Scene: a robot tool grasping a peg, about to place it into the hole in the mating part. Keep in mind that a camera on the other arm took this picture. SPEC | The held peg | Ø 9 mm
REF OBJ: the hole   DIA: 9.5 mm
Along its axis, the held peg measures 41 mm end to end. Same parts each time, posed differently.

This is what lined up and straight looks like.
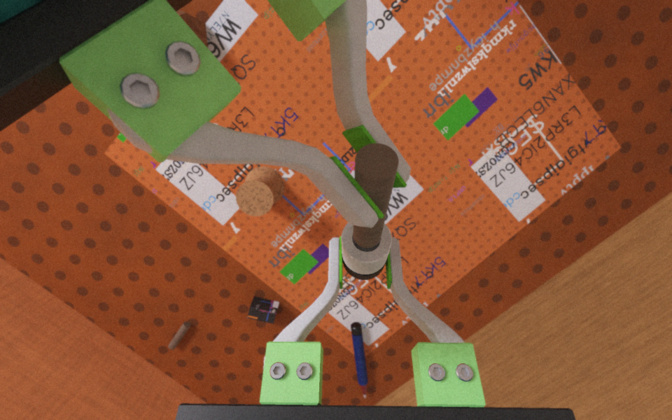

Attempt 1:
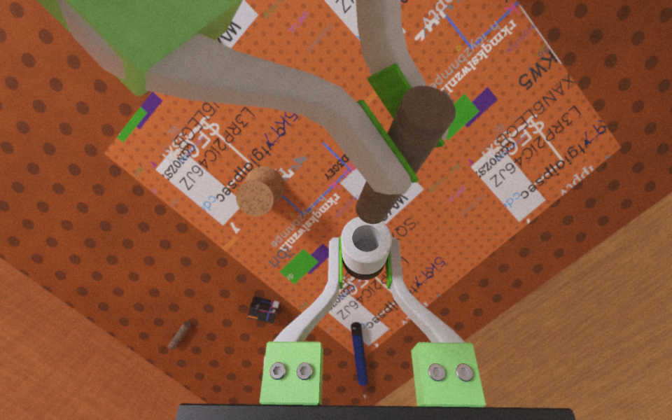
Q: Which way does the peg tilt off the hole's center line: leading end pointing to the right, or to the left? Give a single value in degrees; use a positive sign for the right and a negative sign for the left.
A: -9.9
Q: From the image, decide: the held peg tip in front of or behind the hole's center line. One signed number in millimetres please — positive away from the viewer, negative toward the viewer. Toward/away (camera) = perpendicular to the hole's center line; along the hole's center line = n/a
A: 1.3
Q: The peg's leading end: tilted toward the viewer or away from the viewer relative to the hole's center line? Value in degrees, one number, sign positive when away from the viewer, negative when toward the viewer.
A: 0.5
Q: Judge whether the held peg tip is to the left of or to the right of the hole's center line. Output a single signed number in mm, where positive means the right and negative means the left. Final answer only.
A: 0.3
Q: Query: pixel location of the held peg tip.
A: (371, 209)
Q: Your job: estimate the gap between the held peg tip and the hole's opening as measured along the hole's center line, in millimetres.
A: 18.9

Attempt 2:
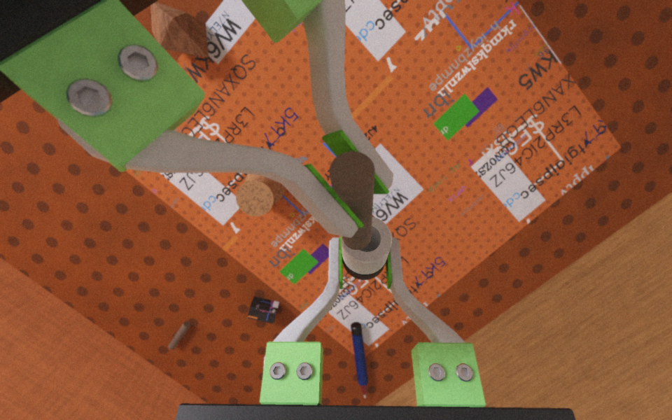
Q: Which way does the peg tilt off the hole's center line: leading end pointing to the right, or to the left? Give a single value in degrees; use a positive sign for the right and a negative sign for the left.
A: 2.2
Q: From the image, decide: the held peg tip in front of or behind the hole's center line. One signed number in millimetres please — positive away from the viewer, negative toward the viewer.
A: -1.6
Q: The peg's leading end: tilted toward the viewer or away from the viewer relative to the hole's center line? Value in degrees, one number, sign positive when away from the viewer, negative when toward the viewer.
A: 3.6
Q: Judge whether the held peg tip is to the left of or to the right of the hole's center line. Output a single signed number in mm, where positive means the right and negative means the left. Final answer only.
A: -3.2
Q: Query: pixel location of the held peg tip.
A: (356, 236)
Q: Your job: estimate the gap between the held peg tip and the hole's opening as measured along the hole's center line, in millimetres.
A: 5.0

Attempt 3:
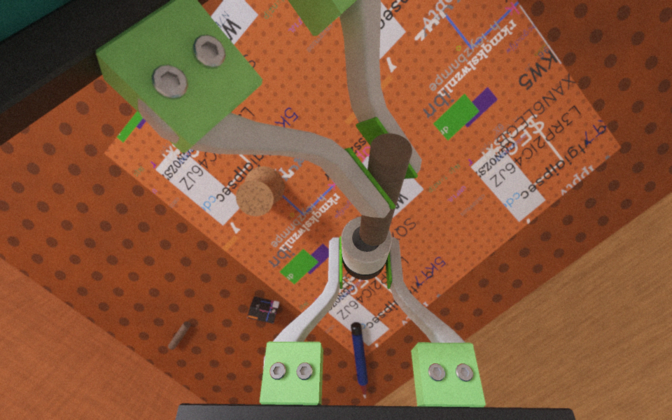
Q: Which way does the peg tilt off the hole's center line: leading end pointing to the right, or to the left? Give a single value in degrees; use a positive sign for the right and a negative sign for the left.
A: -1.0
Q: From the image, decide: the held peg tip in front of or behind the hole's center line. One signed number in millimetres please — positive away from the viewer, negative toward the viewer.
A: 1.4
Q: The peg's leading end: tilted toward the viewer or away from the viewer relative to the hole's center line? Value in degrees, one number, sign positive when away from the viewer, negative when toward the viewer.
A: -4.3
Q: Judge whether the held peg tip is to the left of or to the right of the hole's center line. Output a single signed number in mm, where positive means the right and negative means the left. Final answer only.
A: 1.9
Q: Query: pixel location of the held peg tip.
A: (373, 233)
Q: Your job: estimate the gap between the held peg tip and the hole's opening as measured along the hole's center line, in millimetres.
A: 1.9
